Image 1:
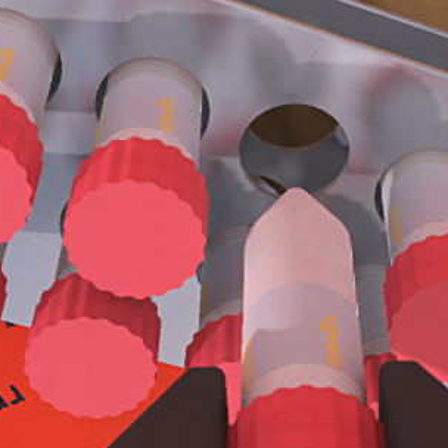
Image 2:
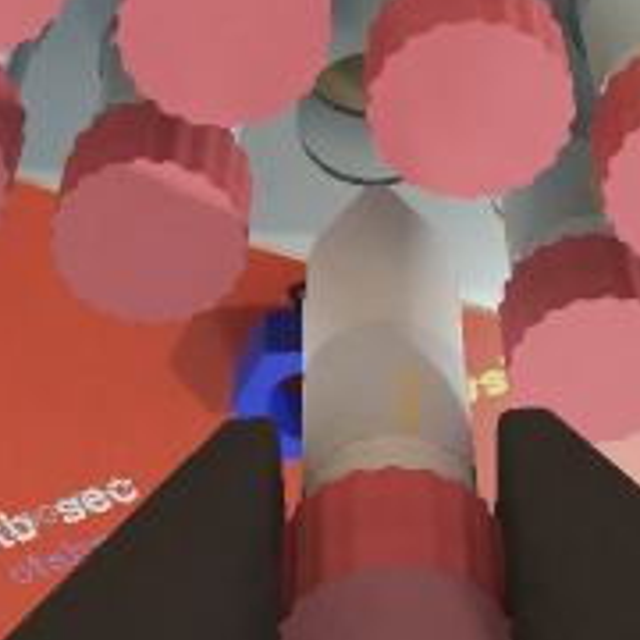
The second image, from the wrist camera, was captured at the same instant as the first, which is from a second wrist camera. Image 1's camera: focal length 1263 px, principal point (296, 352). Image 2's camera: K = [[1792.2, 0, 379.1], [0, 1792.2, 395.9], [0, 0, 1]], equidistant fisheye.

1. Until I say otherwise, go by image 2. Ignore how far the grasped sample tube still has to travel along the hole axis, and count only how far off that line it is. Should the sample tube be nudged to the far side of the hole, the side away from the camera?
No
